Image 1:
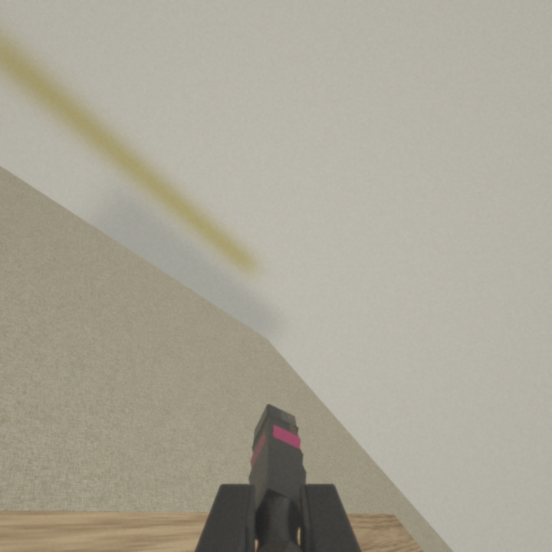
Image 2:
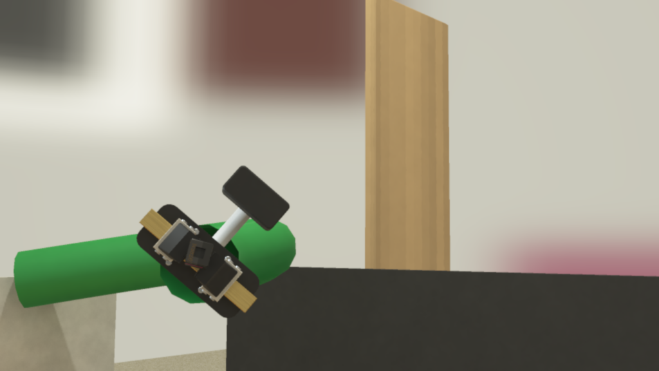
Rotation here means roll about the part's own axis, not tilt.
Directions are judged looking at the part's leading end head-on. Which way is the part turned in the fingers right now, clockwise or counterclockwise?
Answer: counterclockwise
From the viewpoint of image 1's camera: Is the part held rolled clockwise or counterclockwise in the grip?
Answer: clockwise
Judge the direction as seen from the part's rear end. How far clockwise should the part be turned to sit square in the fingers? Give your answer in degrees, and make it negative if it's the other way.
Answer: -26.0
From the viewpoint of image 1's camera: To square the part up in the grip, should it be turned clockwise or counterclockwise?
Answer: counterclockwise
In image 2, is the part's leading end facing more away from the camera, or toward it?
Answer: toward
